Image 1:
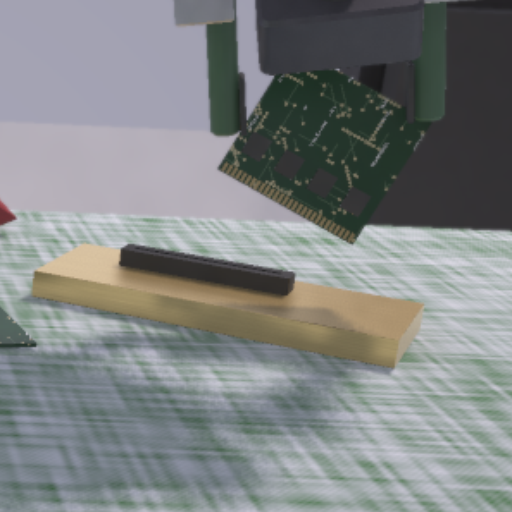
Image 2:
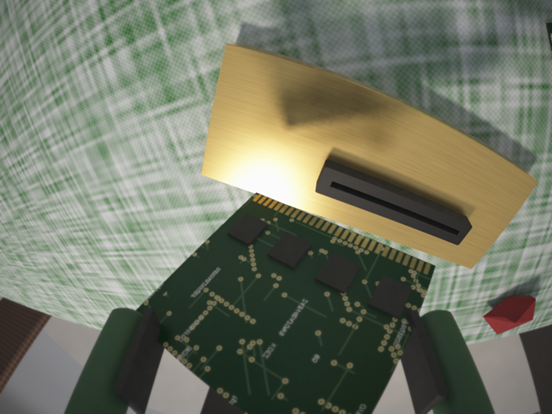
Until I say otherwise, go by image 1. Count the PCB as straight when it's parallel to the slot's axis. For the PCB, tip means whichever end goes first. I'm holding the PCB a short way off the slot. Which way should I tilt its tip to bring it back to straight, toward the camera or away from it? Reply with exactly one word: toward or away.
away
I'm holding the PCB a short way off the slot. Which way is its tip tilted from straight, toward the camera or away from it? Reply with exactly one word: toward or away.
toward
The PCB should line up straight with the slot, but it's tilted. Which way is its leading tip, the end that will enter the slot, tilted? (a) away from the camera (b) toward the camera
b
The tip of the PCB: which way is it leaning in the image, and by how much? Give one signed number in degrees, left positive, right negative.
24°
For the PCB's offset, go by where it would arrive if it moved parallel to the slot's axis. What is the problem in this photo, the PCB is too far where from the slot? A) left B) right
B
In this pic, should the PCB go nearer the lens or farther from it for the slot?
Farther
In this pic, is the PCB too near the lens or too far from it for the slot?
Too near
